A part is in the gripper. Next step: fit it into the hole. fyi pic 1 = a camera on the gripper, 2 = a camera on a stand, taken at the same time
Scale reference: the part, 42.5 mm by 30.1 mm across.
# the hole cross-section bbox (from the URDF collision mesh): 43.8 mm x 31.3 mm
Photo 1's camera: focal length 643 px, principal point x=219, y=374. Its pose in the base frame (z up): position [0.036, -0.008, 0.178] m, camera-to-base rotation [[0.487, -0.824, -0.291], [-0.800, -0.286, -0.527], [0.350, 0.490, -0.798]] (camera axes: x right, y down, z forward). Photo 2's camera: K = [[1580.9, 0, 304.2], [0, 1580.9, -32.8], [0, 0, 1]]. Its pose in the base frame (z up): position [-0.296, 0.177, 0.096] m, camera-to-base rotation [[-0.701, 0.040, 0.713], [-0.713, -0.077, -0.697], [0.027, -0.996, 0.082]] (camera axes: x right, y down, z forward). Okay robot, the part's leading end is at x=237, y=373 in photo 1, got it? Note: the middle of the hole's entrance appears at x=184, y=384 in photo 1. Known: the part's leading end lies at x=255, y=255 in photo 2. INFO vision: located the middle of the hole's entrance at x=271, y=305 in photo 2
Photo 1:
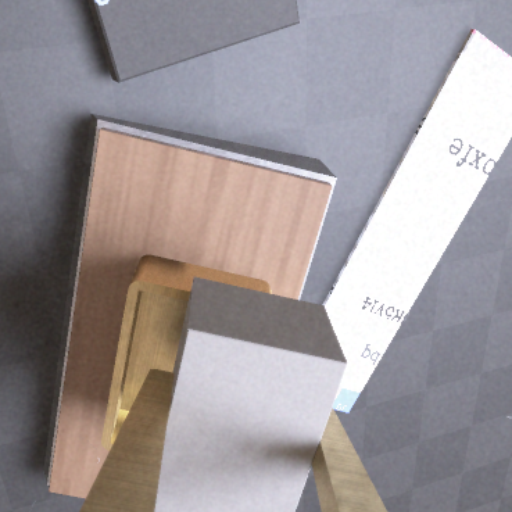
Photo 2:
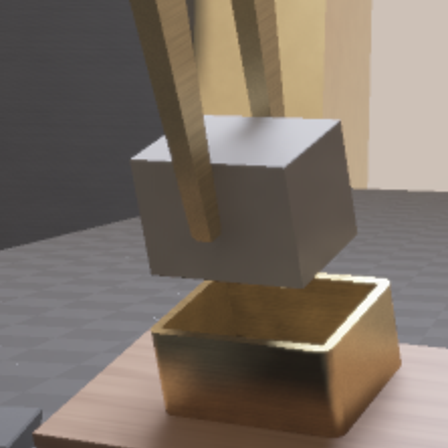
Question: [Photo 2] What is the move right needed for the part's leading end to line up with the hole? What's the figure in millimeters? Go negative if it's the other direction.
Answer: 1.8
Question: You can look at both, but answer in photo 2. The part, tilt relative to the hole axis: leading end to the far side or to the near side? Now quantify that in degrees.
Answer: 0°
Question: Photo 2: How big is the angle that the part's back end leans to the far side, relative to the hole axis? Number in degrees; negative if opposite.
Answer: 0
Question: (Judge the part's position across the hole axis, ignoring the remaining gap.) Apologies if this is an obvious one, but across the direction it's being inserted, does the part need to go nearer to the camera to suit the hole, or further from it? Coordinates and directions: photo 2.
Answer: nearer
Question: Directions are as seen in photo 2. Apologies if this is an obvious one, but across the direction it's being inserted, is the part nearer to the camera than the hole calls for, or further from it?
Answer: further
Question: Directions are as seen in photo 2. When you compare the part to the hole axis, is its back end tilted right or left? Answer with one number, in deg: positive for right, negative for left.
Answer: 0
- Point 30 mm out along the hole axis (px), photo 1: x=177, y=449
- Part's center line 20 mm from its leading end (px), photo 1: x=239, y=416
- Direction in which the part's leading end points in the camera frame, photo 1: [0.00, -0.45, 0.89]
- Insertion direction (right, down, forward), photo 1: [0.00, -0.45, 0.89]
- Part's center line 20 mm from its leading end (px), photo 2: x=242, y=180
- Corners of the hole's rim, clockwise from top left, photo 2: x=160, y=328, x=225, y=269, x=380, y=283, x=323, y=346
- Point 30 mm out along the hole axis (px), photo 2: x=251, y=189
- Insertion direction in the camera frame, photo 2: [0.15, 0.96, 0.24]
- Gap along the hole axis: 7.2 mm
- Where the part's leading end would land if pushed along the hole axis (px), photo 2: x=259, y=281
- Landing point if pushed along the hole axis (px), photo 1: x=236, y=360
